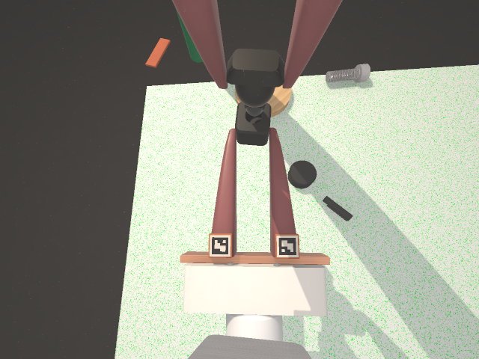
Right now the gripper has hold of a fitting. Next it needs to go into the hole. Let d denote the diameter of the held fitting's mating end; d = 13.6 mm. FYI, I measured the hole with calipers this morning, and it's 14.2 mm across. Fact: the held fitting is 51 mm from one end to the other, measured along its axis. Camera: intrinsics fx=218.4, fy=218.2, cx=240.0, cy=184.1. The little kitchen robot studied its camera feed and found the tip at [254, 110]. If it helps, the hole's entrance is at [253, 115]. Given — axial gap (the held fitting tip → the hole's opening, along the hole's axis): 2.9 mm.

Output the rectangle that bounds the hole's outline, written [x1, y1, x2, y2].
[245, 107, 262, 123]
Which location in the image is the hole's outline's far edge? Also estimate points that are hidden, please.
[253, 107]
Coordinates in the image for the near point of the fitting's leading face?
[254, 116]
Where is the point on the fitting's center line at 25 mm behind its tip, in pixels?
[255, 89]
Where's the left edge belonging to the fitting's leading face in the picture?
[248, 110]
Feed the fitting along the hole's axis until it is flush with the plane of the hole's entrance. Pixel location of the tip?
[254, 112]
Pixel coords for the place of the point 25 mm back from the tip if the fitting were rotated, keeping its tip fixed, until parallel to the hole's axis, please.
[255, 89]
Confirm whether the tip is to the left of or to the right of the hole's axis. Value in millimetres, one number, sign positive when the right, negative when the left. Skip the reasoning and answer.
0.5
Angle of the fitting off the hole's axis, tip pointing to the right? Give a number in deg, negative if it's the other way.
0.0
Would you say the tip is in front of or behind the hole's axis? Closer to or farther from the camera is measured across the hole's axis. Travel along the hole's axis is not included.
Behind
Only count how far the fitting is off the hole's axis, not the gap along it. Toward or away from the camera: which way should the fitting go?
Toward the camera
